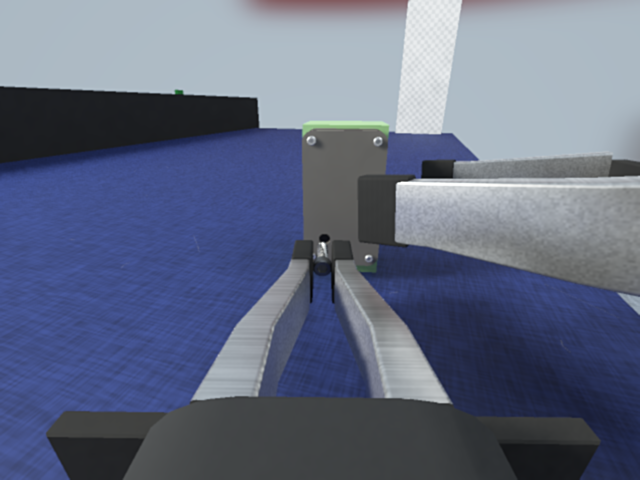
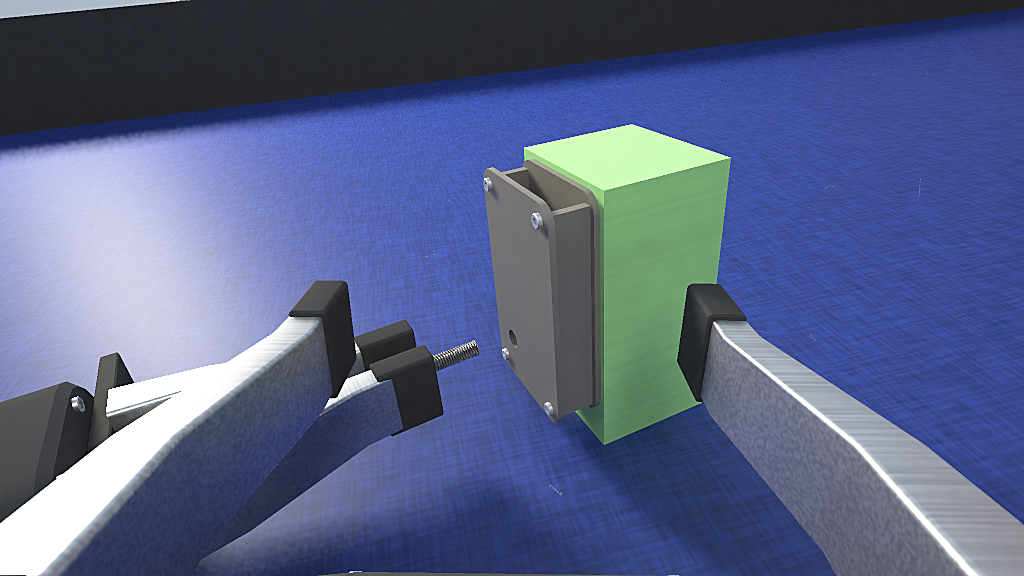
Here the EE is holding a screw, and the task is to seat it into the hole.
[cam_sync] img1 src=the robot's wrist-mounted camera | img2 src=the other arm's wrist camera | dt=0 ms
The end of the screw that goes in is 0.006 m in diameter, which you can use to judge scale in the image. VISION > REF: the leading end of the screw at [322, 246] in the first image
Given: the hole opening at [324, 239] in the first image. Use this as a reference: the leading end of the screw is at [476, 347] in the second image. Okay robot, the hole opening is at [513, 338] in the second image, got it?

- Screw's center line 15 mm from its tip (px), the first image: [322, 258]
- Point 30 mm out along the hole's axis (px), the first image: [320, 261]
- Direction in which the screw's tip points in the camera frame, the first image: [0.01, -0.40, 0.92]
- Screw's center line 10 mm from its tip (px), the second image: [451, 357]
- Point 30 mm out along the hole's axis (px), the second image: [437, 364]
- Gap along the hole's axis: 14.7 mm
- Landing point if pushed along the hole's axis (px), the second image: [512, 335]
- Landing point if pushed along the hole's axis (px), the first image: [324, 236]
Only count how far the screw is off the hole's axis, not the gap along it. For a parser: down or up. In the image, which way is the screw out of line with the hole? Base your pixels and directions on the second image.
up
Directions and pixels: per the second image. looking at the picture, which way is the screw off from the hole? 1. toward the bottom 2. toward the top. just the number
2
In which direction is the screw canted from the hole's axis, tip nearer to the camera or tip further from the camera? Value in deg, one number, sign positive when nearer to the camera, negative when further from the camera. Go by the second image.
-3
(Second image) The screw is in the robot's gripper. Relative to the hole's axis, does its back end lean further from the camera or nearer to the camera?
Nearer
